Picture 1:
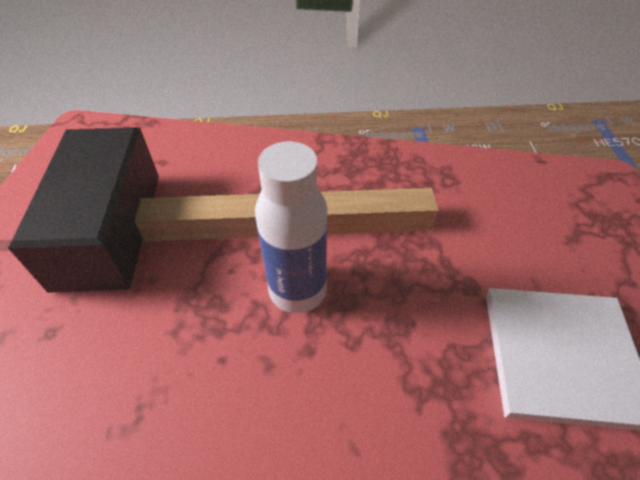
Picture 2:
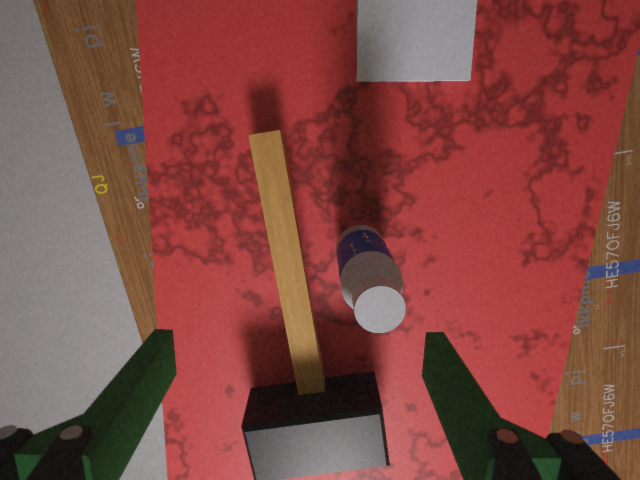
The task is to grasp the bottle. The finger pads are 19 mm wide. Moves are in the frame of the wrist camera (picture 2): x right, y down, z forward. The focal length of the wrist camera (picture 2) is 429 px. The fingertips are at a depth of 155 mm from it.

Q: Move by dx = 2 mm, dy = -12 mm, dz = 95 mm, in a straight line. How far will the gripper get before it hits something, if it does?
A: About 77 mm
